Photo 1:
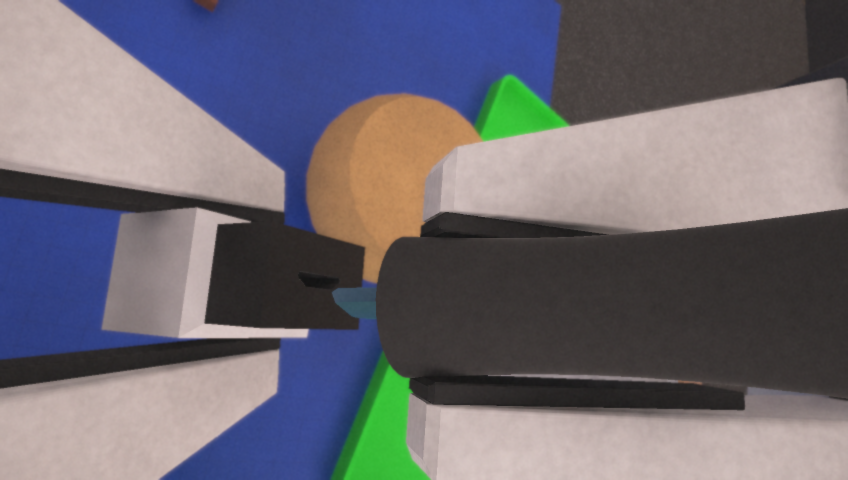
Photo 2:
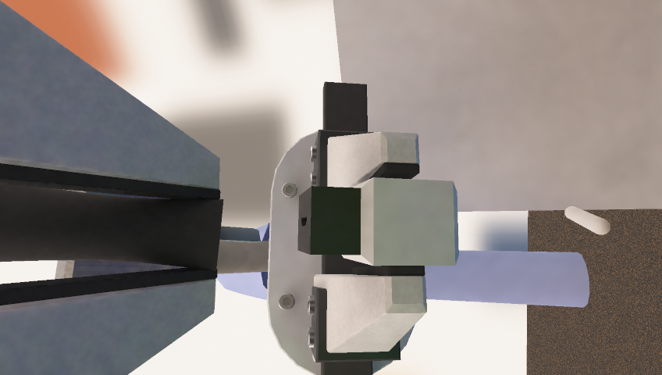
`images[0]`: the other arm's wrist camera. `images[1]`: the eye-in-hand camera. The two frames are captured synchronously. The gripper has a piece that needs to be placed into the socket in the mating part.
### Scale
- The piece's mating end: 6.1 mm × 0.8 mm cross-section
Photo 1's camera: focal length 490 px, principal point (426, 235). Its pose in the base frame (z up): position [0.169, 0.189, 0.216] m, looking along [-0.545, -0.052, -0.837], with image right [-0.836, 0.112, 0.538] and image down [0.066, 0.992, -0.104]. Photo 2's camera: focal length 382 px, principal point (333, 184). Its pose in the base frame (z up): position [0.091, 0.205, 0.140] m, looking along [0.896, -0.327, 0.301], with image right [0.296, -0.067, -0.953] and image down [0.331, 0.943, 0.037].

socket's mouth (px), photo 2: (303, 221)
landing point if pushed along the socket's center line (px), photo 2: (300, 237)

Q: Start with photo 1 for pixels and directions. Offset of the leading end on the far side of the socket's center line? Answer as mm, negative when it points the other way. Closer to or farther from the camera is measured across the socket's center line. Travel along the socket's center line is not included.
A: -4.8

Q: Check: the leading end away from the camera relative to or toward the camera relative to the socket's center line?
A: toward
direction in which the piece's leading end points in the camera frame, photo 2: [0.96, 0.10, 0.28]

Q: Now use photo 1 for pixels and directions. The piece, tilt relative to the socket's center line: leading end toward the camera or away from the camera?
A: toward

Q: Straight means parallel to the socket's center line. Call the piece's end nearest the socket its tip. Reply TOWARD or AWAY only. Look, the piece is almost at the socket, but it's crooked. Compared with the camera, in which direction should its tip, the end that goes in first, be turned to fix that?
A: AWAY
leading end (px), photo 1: (344, 306)

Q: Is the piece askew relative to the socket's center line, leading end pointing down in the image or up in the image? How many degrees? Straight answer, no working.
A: down, 3°
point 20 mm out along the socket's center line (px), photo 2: (177, 219)
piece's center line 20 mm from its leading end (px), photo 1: (568, 305)
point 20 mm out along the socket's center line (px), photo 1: (495, 285)
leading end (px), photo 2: (259, 236)
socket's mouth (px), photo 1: (320, 281)
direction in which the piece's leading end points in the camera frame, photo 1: [-0.92, 0.06, 0.38]
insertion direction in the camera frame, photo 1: [-0.88, 0.03, 0.47]

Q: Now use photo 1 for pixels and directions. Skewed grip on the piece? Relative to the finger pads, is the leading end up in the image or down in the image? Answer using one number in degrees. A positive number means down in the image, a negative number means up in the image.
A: 4

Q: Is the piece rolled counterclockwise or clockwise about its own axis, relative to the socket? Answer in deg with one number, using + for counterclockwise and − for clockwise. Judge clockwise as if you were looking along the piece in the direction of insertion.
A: -21

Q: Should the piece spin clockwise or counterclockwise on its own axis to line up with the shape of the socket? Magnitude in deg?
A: counterclockwise, 21°
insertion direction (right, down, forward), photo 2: [0.98, 0.04, 0.20]
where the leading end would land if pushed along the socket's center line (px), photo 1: (286, 303)

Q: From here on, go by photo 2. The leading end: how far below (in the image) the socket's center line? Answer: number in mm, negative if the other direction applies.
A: 2.7

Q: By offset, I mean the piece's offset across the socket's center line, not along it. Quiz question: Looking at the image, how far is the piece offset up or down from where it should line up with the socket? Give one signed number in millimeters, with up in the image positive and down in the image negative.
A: -2.7 mm
